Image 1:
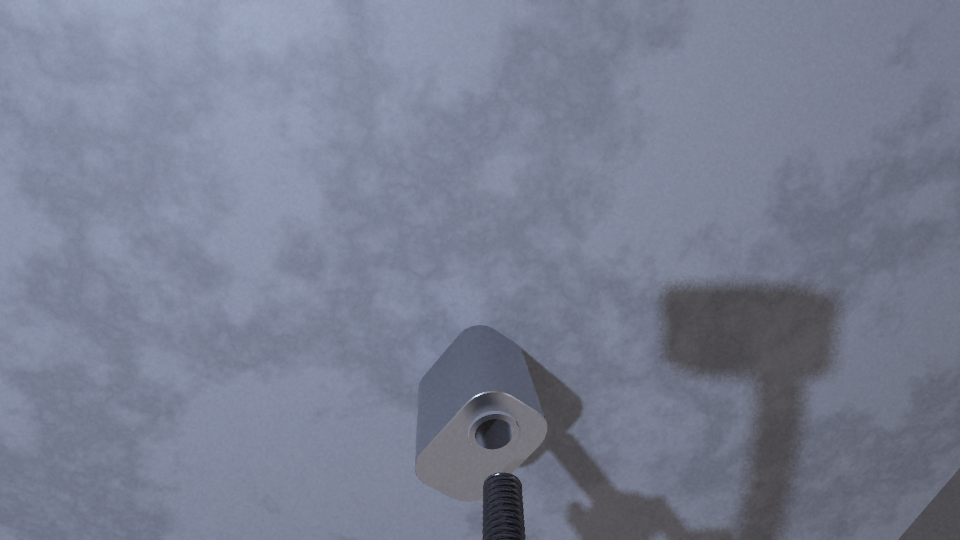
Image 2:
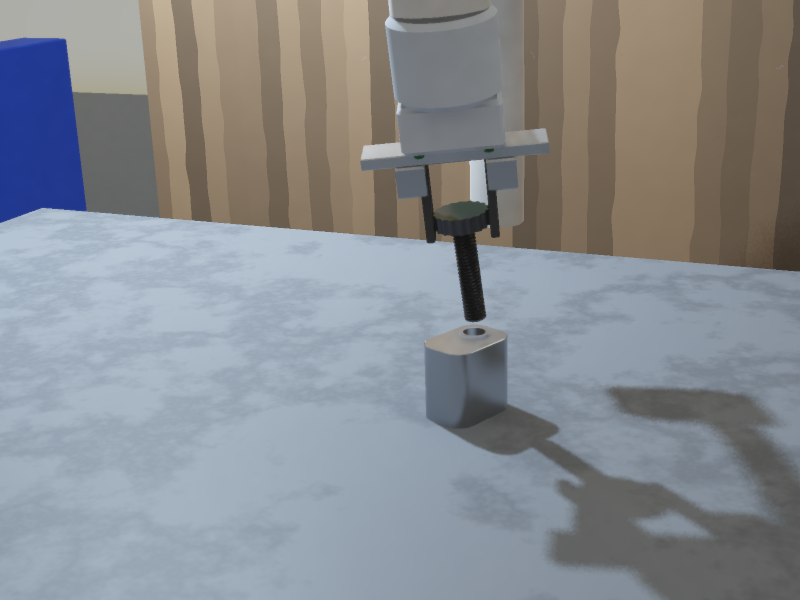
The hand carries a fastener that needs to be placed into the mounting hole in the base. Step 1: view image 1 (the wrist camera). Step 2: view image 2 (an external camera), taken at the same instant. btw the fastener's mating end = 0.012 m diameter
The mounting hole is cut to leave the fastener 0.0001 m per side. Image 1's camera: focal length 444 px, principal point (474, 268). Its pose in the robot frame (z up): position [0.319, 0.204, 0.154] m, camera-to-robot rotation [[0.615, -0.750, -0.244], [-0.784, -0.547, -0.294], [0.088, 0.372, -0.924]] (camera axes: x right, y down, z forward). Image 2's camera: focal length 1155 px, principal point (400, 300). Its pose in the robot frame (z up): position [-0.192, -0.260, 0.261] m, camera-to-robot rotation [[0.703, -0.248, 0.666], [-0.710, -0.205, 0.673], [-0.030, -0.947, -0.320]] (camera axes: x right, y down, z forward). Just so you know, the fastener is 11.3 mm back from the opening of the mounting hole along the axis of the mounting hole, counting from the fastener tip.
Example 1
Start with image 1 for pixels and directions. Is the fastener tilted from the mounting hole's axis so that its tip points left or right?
Right
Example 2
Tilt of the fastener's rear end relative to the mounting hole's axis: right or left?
Left
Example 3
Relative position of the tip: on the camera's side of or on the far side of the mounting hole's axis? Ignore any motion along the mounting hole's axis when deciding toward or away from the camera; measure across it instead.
Far side
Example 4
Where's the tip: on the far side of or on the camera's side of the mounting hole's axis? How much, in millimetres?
9.2 mm to the far side
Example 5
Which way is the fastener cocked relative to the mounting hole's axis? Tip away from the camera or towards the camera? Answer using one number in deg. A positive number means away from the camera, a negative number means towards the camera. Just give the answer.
-4
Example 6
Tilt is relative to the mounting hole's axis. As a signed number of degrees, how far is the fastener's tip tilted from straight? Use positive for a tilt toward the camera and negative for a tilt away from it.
+4°
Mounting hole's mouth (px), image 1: (494, 434)
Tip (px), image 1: (502, 484)
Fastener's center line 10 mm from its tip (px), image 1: (503, 515)
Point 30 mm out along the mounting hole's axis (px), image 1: (509, 518)
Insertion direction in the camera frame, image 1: [-0.09, -0.37, 0.92]
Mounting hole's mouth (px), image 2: (474, 331)
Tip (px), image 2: (475, 317)
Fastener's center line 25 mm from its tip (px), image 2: (469, 274)
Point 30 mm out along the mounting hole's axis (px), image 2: (473, 278)
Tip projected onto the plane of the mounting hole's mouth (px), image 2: (475, 337)
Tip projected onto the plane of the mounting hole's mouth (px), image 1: (497, 456)
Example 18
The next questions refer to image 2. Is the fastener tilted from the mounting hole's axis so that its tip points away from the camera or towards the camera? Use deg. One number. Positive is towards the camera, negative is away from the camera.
-5
